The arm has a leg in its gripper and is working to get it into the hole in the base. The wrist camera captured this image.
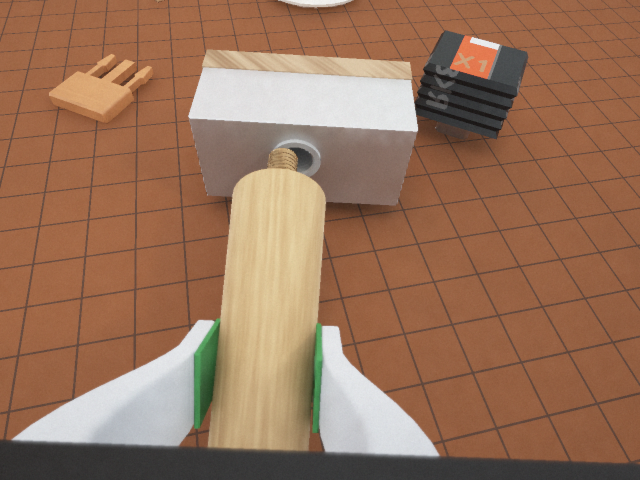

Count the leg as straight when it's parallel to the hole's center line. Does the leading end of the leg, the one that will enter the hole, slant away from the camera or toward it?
toward
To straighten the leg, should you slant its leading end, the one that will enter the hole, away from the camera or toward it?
away
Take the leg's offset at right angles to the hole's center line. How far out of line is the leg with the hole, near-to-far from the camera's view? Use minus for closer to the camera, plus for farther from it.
-1.3 mm
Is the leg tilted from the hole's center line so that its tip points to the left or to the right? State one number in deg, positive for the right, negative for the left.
-1.0
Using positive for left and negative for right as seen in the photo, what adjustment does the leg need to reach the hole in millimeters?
-4.4 mm
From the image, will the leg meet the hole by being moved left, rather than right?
No
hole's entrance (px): (295, 161)
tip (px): (283, 158)
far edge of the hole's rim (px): (294, 173)
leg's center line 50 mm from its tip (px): (272, 289)
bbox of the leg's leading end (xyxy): [268, 147, 297, 168]
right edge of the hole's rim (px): (312, 163)
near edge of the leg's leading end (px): (284, 147)
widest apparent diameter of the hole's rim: 34 px
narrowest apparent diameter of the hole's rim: 25 px
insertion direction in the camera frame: [0.03, -0.82, 0.58]
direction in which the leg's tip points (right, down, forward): [0.01, -0.83, 0.55]
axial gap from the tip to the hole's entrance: 0.3 mm
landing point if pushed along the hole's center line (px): (283, 157)
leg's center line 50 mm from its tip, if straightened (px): (269, 286)
